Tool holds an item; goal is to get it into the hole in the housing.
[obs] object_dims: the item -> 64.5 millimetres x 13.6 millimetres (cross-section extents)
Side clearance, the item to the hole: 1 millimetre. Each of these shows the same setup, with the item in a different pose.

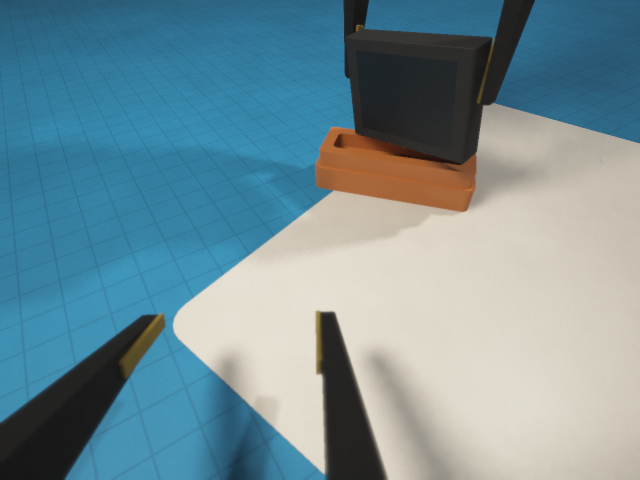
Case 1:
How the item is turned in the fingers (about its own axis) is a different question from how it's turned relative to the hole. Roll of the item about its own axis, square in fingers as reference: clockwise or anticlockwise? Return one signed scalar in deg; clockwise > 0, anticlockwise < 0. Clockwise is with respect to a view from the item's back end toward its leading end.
0.9

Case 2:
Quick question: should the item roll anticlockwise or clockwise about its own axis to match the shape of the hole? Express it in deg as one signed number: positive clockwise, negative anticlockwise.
-28.5

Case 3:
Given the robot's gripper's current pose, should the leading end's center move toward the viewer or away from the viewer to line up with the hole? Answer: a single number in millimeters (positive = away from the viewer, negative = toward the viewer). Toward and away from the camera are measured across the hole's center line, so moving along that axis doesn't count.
1
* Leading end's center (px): (410, 141)
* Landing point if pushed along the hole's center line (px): (409, 150)
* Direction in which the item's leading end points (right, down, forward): [0.16, 0.73, 0.66]
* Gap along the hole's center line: 5 mm

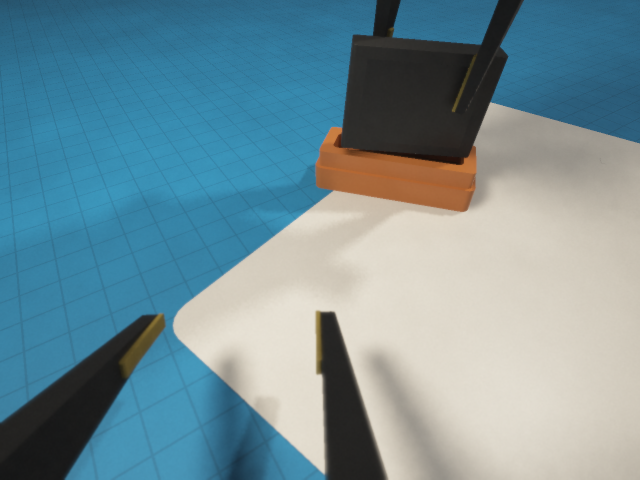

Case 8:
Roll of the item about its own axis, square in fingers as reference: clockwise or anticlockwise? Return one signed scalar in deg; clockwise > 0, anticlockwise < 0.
-27.8

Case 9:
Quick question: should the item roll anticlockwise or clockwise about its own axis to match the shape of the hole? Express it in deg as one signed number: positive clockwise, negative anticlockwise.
12.9

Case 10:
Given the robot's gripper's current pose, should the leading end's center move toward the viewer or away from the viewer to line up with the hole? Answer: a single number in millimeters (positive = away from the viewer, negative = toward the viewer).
1
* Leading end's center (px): (403, 145)
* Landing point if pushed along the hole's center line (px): (403, 149)
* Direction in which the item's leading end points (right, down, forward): [-0.06, 0.70, 0.71]
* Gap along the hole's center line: 2 mm

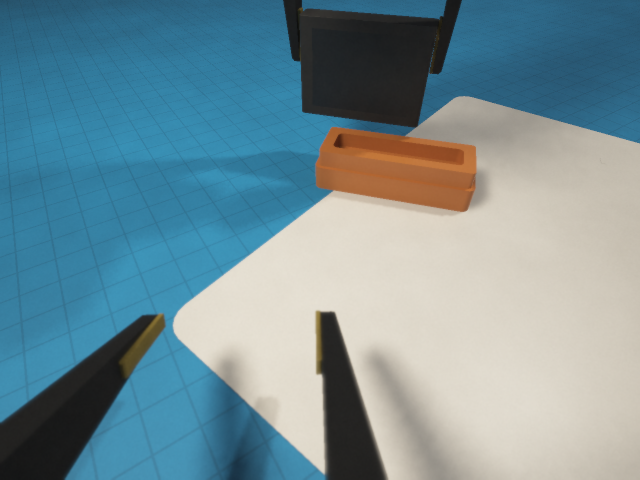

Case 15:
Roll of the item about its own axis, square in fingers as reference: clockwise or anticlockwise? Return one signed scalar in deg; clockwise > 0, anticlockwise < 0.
0.0

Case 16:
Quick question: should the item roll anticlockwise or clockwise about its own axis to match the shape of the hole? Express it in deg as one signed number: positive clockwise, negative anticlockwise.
0.0

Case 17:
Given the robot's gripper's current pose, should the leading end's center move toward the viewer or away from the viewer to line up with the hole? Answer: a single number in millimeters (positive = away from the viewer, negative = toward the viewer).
-22
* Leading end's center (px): (359, 114)
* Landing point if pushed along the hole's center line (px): (359, 124)
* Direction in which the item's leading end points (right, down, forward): [-0.01, 0.72, 0.70]
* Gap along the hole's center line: 6 mm

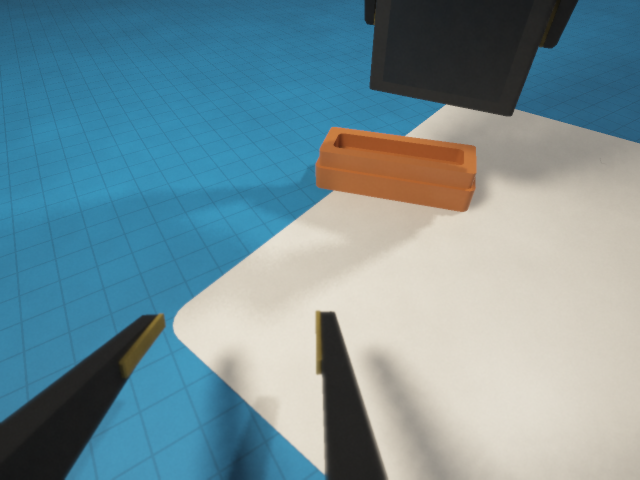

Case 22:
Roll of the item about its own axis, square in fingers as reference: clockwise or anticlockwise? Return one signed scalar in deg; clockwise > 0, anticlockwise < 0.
0.0

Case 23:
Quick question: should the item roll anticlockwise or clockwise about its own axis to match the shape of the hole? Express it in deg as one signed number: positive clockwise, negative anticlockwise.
-10.9
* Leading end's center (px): (439, 96)
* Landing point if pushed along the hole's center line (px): (426, 152)
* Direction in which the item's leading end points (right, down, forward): [0.01, 0.69, 0.72]
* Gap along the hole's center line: 29 mm

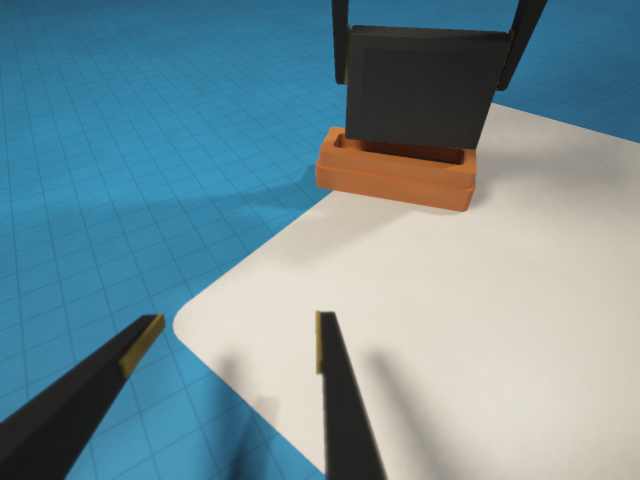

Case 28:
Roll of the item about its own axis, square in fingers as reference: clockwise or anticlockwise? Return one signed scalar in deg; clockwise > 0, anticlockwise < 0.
3.2

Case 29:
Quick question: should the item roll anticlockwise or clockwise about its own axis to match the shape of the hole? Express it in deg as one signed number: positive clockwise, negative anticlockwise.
6.4
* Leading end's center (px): (409, 137)
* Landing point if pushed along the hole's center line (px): (407, 149)
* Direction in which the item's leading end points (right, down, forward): [0.00, 0.72, 0.70]
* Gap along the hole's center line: 7 mm

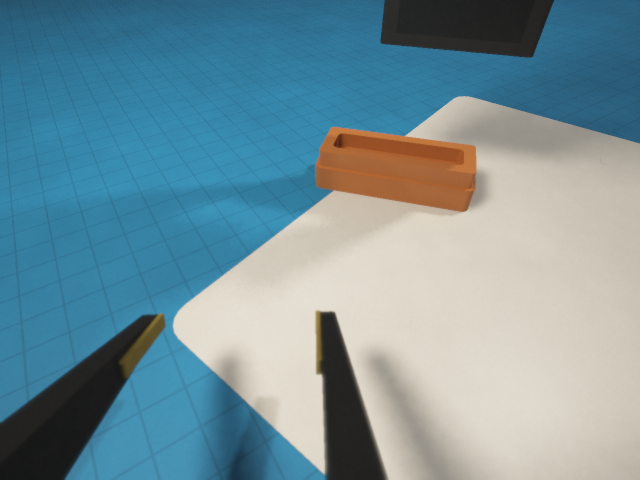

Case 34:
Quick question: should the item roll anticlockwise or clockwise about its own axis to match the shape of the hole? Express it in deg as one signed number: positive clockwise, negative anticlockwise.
-1.2

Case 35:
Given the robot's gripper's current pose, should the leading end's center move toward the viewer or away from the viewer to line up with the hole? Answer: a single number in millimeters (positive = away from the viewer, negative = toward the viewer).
-12
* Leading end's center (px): (453, 45)
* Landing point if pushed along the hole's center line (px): (431, 141)
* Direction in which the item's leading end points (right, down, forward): [0.00, 0.72, 0.70]
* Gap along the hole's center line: 47 mm

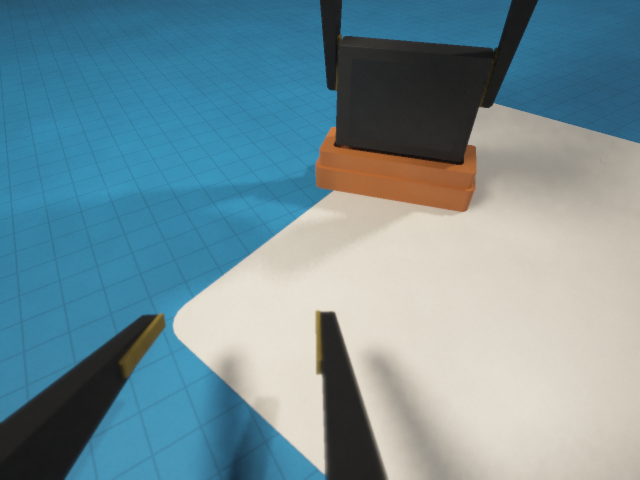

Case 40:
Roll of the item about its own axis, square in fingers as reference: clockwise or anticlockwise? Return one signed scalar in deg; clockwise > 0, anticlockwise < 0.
0.0

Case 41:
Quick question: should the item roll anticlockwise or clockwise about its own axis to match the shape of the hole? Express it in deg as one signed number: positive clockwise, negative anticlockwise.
0.0

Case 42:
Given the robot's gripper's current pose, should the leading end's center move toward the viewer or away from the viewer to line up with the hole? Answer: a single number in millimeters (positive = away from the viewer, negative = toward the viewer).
0
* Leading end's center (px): (398, 146)
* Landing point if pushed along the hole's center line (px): (397, 148)
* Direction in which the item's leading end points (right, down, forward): [0.00, 0.72, 0.70]
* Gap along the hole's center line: 1 mm
